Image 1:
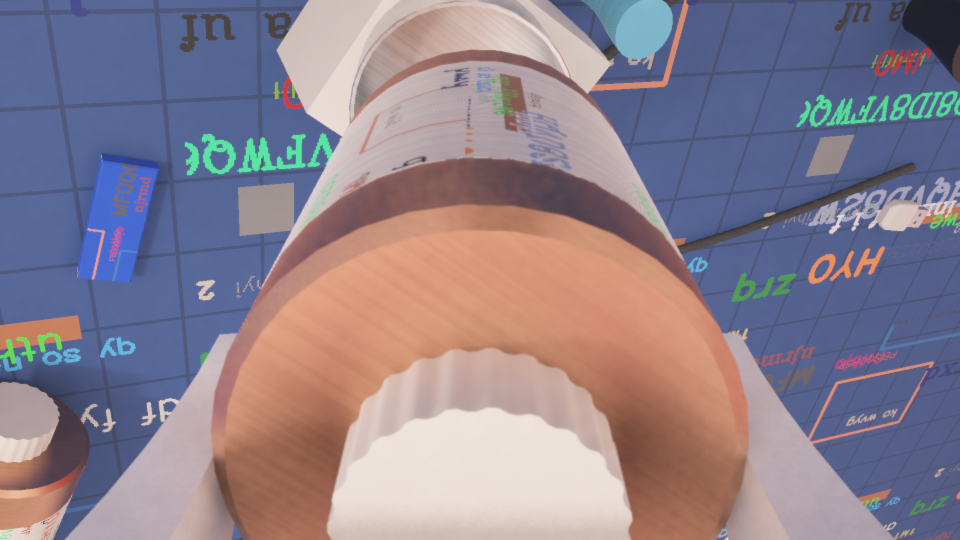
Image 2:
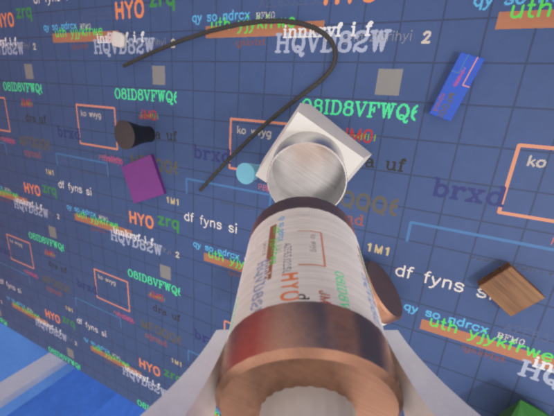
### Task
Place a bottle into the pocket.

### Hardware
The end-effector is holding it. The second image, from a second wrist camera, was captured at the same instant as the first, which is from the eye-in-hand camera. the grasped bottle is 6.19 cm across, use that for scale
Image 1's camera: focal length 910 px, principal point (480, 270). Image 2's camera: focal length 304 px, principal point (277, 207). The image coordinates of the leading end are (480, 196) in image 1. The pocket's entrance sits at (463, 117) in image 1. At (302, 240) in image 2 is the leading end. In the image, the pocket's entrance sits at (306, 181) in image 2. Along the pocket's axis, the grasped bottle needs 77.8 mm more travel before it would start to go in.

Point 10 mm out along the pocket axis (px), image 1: (465, 127)
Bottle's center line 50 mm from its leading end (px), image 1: (480, 297)
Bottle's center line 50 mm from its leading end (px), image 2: (304, 305)
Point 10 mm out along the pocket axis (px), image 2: (305, 186)

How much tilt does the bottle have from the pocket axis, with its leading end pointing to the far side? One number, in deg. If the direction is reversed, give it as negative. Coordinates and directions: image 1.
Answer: 3

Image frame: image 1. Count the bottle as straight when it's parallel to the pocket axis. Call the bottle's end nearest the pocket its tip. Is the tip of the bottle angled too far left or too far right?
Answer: Too far right

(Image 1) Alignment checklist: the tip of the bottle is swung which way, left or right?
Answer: right
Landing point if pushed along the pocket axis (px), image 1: (463, 100)
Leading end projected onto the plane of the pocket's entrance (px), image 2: (306, 187)

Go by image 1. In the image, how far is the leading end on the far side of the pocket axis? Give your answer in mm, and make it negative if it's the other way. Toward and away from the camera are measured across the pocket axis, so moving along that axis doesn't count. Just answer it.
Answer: -5

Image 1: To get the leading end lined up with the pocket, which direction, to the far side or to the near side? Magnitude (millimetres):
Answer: Far side, 5 mm
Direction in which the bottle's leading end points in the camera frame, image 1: [0.00, -0.40, 0.92]
